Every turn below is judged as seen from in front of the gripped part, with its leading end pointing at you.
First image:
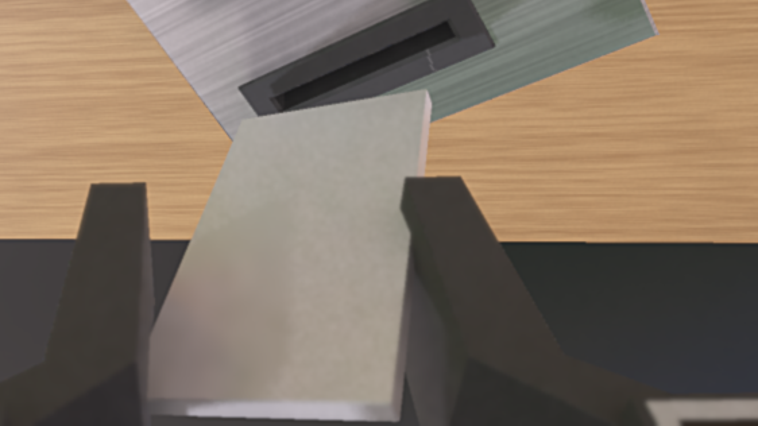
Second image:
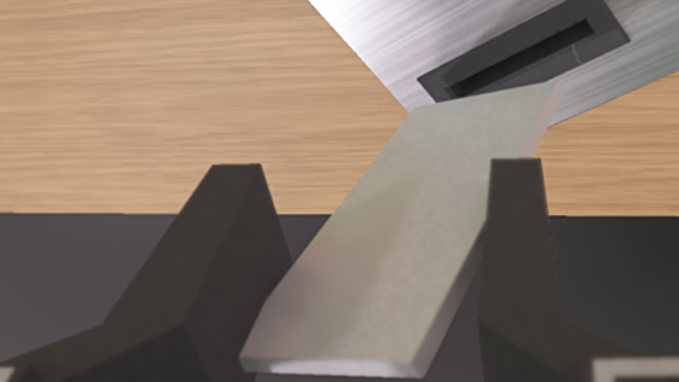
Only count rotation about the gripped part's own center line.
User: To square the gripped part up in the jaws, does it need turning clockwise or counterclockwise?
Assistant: counterclockwise
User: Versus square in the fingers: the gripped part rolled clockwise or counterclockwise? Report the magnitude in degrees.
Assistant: clockwise, 22°
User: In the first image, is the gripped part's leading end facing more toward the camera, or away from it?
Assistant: away
